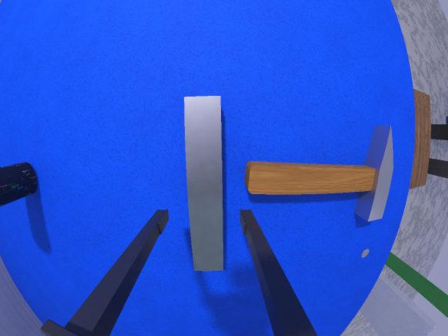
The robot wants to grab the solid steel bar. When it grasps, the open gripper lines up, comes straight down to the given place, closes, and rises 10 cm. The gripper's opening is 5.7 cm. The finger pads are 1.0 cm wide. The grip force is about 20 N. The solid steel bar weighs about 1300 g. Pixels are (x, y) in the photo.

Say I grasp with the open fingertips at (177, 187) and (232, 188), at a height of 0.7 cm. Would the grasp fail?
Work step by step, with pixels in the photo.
Way in: clear.
The fingers overlap it by 2.0 cm from their tips.
Width at the pads: 3.2 cm
Once gripped, the pads press on it head-on.
Weight: about 1300 g
Center of mass: (205, 192), 0.2 cm horizontally from the middle of where it's gripped
The pads can hold that.
Answer: No
